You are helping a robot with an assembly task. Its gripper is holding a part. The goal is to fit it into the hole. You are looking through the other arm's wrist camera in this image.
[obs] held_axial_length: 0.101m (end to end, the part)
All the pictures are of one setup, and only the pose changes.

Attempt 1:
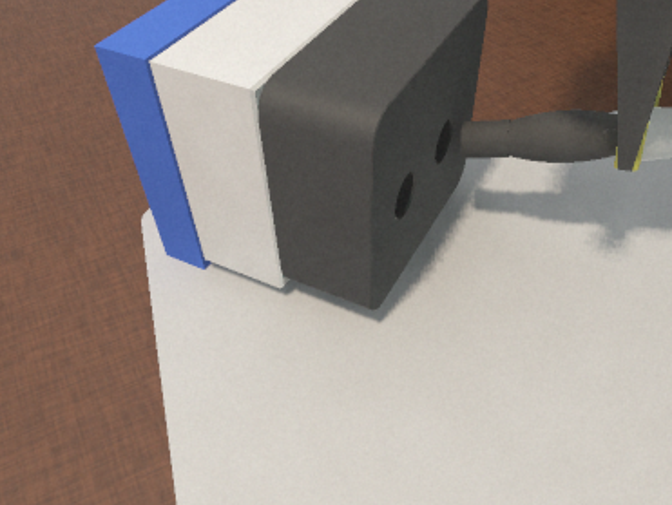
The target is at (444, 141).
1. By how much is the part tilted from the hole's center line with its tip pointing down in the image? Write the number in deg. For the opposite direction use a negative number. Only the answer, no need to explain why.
16

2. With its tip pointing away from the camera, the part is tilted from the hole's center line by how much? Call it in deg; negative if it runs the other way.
-4

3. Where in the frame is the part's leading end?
(463, 140)

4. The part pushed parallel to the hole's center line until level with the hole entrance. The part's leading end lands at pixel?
(452, 137)

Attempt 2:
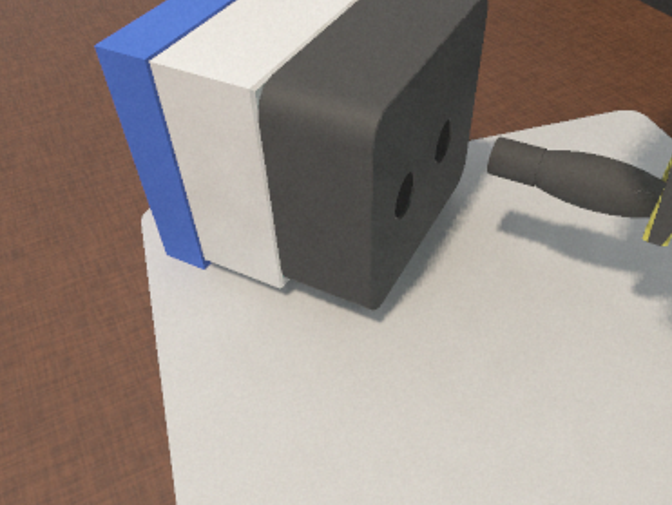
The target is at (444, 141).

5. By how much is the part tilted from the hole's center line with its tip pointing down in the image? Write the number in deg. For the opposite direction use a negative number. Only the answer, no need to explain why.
0

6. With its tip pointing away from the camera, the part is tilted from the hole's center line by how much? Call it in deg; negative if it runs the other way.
0

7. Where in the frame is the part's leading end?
(493, 155)

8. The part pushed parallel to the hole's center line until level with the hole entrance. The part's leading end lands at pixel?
(444, 141)

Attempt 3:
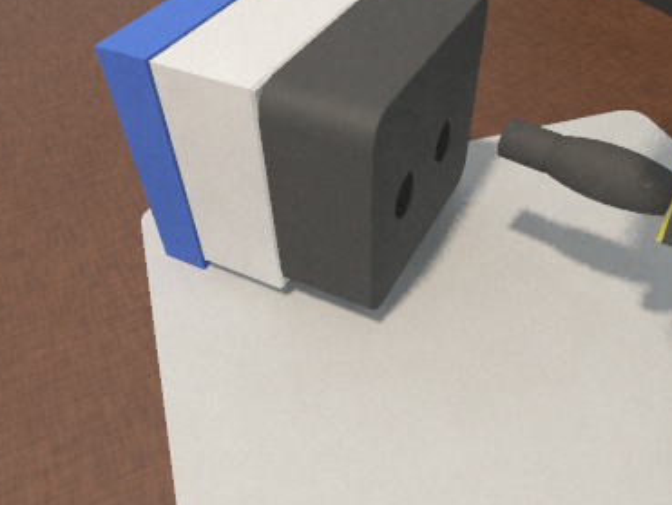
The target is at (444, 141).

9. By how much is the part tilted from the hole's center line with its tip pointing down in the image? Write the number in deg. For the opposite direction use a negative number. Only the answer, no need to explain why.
-5

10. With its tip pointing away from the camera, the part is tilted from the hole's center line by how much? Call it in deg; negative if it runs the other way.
7

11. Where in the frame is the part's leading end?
(506, 137)

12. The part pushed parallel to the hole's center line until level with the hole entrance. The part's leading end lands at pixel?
(445, 121)

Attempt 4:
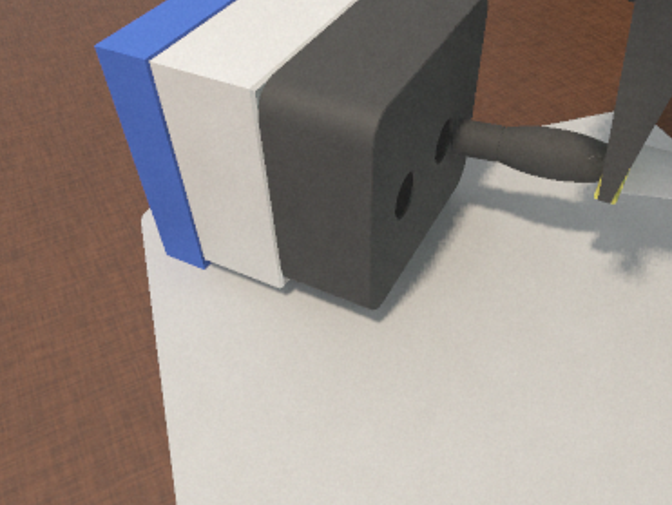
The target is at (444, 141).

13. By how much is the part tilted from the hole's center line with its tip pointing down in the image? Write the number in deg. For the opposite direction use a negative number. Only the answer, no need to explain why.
4

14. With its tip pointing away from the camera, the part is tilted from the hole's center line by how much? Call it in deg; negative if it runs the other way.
-4

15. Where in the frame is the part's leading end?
(457, 136)

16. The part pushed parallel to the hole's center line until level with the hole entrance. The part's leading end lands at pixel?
(455, 135)

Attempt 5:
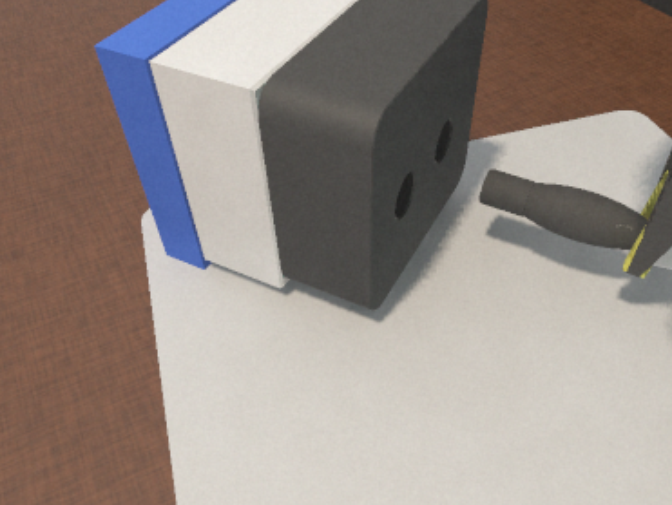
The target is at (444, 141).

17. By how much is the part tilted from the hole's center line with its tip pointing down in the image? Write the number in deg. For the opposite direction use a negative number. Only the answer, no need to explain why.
-1

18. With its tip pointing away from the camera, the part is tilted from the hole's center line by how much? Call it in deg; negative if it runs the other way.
-1

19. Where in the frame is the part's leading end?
(485, 185)

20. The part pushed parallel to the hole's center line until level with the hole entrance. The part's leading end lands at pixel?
(442, 173)

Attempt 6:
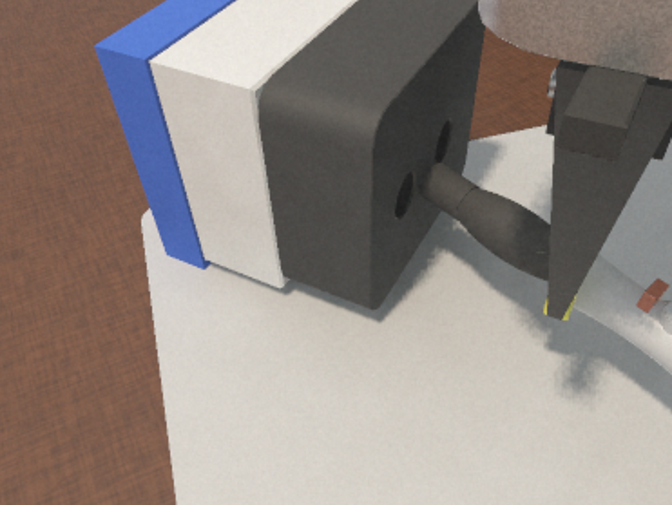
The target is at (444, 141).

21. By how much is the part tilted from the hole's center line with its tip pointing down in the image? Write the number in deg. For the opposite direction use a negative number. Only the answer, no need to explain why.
-14

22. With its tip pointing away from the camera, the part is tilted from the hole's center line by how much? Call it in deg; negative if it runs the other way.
13

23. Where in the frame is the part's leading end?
(431, 179)

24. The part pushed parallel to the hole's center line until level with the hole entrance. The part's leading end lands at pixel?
(425, 177)

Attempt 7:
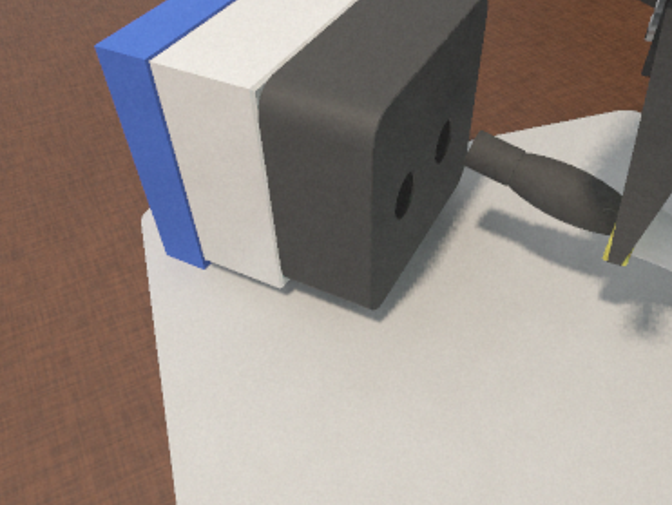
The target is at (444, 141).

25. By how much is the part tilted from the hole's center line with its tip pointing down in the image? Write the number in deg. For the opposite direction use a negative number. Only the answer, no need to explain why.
-10

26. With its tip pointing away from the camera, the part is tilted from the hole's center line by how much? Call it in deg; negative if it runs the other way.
-6

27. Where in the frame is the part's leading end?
(472, 147)

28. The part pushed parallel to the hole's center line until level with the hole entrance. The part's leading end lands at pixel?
(441, 139)

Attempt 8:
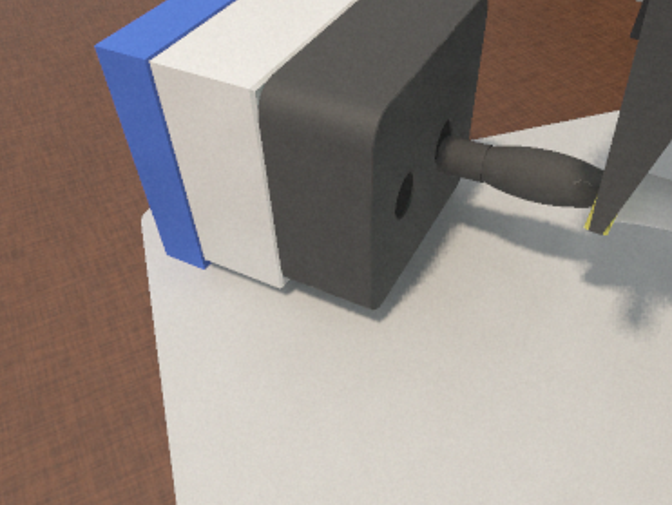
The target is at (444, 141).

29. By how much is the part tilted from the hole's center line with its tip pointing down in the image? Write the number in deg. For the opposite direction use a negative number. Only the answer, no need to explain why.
3

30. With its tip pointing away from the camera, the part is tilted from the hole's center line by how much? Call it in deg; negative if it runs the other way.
3

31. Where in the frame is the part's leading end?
(443, 154)

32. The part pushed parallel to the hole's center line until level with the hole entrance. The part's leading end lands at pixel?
(441, 153)
